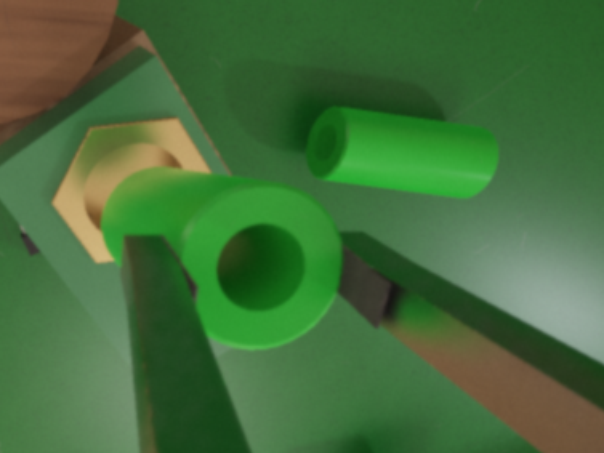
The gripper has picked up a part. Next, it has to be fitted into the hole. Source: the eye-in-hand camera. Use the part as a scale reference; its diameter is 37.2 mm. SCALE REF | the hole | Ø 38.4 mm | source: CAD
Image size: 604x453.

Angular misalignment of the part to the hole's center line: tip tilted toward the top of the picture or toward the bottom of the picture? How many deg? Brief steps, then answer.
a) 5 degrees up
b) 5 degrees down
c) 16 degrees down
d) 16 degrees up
Tip at (157, 223)
50 mm back along its center line: (212, 247)
If it were straight, that would be at (207, 296)
The difference has a component of 47.0 px toward the top of the picture
At about 3.49 px/mm, that's 47.0 / 3.49 = 13.5 mm
Its back end leans asin(13.5 / 50) = 16° that way, so its tip points toward the bottom of the picture
So: c
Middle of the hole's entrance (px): (135, 194)
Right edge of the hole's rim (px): (187, 193)
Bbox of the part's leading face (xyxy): [101, 166, 213, 279]
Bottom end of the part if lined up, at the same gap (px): (157, 226)
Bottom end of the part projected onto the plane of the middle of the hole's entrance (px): (135, 191)
